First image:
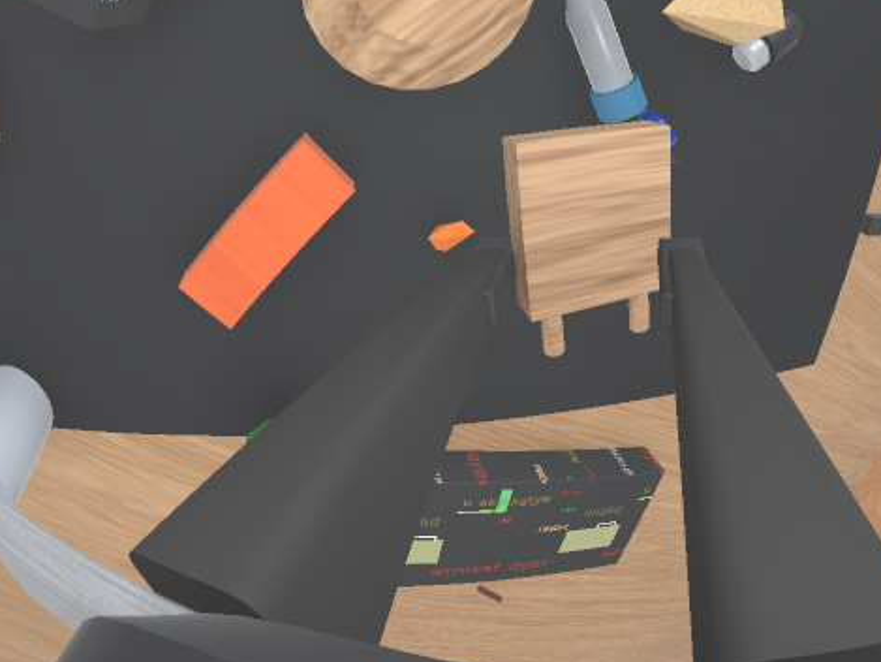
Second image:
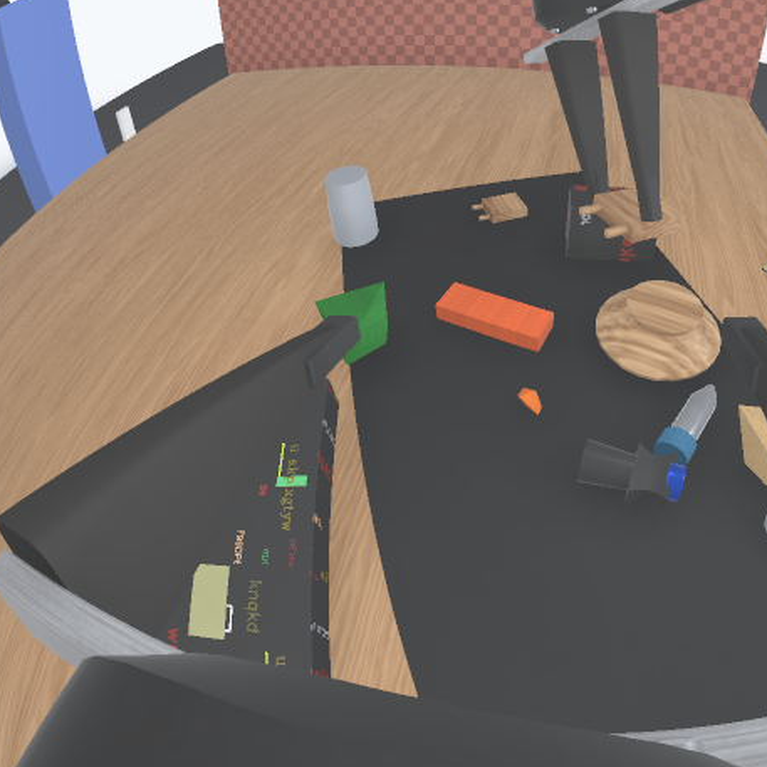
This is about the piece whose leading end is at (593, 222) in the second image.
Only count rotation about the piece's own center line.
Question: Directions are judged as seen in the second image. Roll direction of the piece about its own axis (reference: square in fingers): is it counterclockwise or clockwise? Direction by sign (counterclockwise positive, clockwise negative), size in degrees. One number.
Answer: -29
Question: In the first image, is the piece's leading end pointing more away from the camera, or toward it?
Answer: away
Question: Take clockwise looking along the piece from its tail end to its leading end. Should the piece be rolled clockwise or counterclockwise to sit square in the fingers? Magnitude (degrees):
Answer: 29 degrees clockwise
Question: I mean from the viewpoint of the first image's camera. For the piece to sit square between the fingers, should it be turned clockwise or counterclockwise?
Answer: clockwise
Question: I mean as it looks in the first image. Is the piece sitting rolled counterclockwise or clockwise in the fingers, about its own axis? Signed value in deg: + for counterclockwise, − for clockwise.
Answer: 29
